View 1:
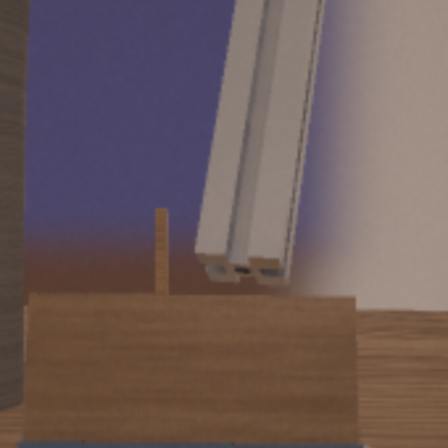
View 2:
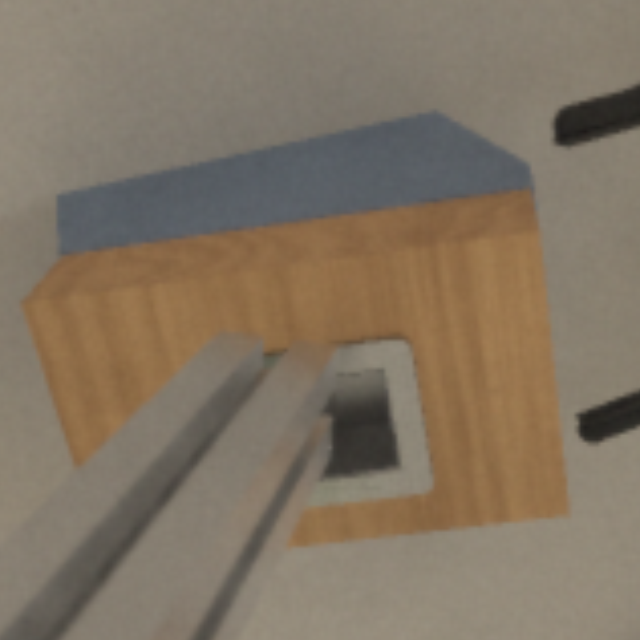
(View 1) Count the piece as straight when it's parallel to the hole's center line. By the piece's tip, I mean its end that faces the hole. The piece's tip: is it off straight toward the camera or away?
Toward, by 4°.
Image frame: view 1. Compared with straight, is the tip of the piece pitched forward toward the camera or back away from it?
The tip is pitched forward toward the camera.
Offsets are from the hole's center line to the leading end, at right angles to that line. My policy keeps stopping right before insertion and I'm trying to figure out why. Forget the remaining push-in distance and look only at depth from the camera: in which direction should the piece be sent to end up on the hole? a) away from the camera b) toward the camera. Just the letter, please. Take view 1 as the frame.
b
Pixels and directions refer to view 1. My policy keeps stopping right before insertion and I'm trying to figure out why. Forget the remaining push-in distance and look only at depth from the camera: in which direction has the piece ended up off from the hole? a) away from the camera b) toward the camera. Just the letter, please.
a
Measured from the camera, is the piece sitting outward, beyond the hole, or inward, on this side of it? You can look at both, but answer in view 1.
Outward
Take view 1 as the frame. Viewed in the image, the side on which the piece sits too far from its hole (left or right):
Right
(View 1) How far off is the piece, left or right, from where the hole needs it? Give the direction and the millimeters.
15.1 mm right
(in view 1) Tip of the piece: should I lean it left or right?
Right.
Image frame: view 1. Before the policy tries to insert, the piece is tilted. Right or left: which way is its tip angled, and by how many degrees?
Left, 8 degrees
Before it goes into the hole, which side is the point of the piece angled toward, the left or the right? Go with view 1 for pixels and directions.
It's angled toward the left.
